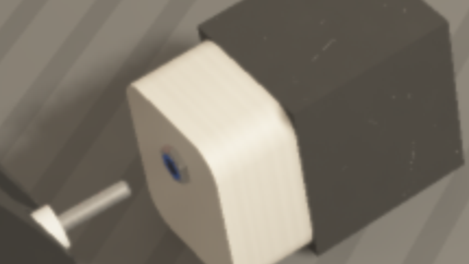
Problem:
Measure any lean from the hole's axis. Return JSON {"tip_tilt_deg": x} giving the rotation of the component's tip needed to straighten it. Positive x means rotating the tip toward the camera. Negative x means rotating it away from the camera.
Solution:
{"tip_tilt_deg": -10}

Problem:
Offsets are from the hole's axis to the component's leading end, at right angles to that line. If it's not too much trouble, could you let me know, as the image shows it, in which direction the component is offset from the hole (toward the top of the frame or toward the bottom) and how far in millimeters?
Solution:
Toward the top of the frame, 1 mm
